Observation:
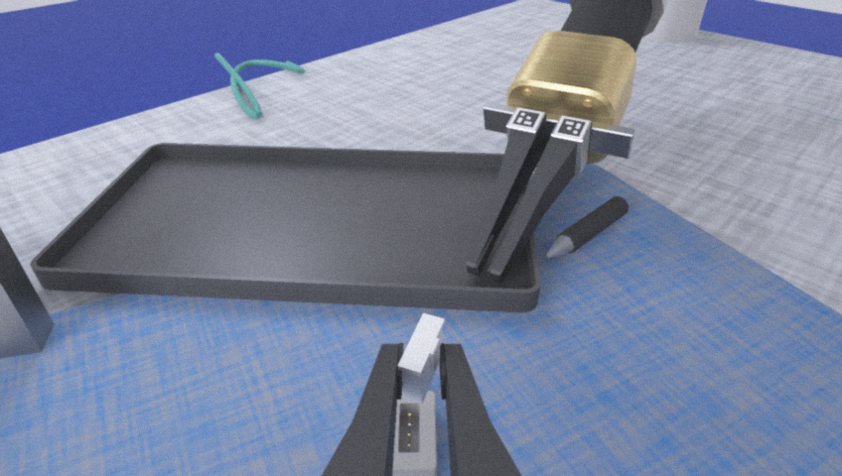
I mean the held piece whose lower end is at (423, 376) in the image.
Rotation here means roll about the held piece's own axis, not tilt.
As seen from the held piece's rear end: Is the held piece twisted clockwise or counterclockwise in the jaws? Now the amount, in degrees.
Clockwise, 21°
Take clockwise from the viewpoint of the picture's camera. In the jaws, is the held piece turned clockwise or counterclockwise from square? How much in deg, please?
Clockwise, 21°
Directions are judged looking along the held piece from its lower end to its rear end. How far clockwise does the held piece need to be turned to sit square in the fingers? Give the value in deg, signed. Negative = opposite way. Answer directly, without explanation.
21
